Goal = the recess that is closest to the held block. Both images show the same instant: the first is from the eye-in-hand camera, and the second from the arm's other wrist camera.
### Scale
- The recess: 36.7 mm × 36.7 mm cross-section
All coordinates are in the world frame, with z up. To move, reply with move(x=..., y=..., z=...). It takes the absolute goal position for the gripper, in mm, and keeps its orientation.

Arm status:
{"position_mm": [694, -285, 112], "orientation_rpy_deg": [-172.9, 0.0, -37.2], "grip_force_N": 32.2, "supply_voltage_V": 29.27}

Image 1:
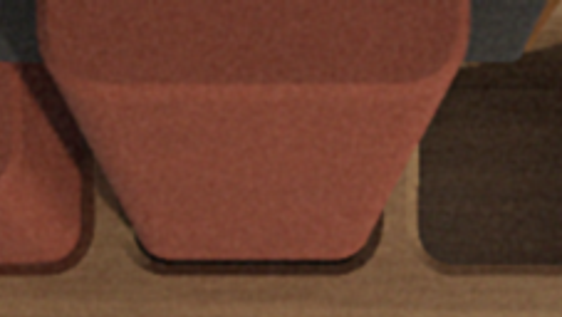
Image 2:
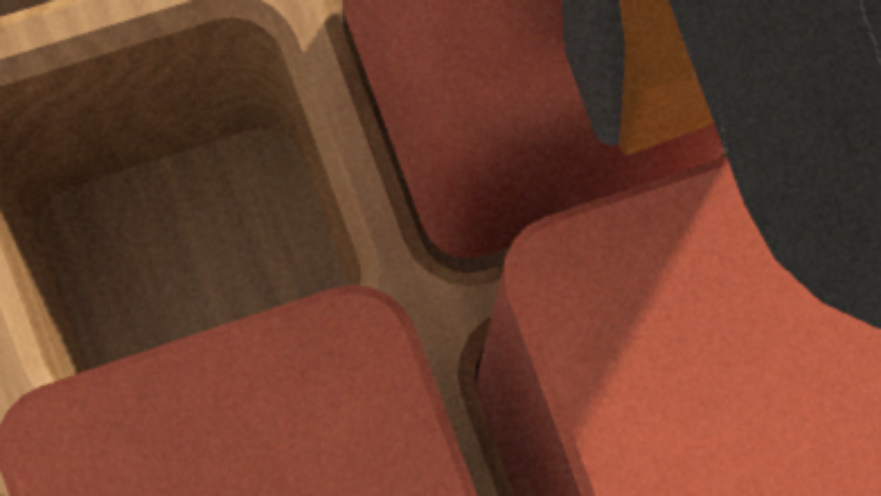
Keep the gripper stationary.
move(x=694, y=-285, z=112)
